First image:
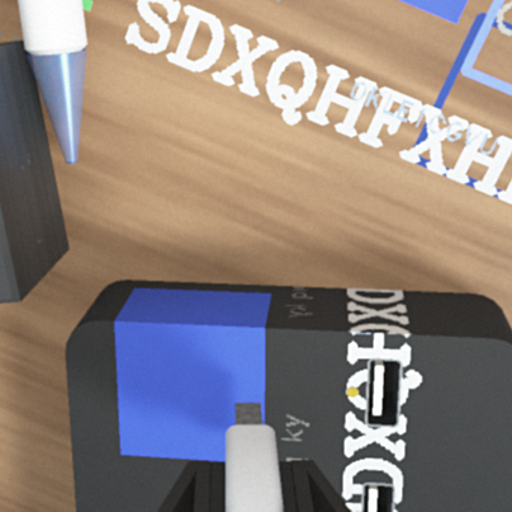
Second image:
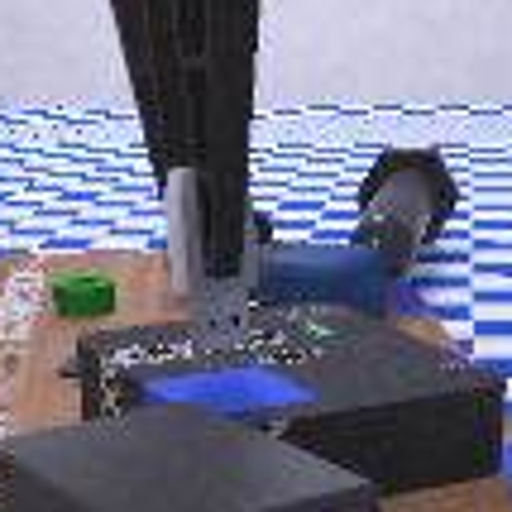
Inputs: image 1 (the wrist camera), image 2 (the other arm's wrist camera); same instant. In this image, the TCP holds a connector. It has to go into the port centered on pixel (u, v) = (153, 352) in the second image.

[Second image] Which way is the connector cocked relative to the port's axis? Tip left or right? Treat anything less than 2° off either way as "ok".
right
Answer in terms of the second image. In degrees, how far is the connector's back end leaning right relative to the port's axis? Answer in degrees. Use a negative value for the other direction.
-4
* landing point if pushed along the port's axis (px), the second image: (222, 374)
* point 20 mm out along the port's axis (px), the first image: (391, 458)
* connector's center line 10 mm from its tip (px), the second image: (217, 300)
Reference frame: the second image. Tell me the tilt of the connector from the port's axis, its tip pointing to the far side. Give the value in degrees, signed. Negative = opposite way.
-6
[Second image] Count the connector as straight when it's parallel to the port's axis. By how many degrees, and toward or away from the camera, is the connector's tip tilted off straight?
6 degrees, toward the camera.
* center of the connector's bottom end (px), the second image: (221, 348)
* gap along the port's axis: 6 mm
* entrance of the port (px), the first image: (383, 393)
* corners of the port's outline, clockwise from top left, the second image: (122, 353), (175, 346), (184, 351), (131, 359)
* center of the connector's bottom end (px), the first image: (248, 432)
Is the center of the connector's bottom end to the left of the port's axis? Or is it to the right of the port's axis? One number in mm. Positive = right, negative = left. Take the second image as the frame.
15
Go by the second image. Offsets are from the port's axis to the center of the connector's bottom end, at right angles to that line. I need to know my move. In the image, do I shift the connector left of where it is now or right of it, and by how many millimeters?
Left of it, 15 mm
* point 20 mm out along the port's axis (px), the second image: (149, 262)
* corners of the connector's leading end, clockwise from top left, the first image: (235, 401), (261, 401), (260, 462), (235, 462)
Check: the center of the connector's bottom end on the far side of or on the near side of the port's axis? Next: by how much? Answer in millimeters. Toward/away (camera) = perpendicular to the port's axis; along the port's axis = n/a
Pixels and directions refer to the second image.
19 mm to the near side
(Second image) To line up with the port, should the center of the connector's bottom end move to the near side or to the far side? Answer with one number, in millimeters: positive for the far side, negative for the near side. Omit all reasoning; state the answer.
19
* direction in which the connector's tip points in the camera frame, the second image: [0.09, 0.94, 0.33]
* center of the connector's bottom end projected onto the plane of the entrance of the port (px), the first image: (251, 415)
